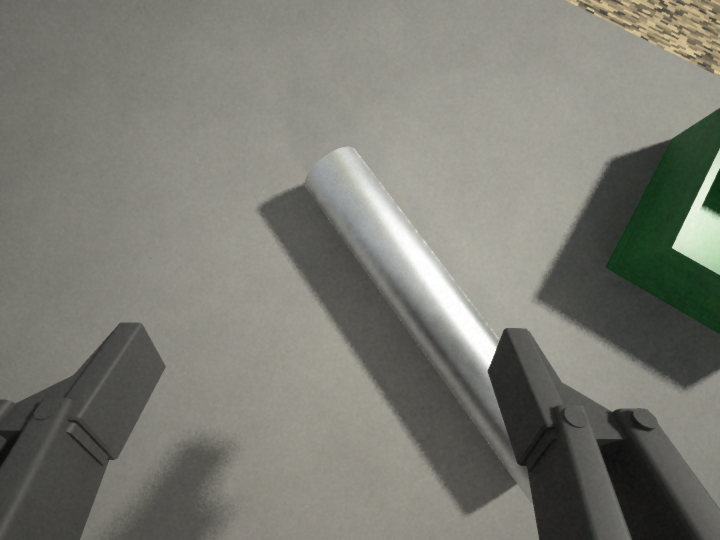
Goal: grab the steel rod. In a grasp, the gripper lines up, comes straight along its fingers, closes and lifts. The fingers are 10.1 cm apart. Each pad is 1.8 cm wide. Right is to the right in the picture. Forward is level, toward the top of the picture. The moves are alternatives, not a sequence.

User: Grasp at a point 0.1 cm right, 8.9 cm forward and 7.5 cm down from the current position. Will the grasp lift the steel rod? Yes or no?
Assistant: No

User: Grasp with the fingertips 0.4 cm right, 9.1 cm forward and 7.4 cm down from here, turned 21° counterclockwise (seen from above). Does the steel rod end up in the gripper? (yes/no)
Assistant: no
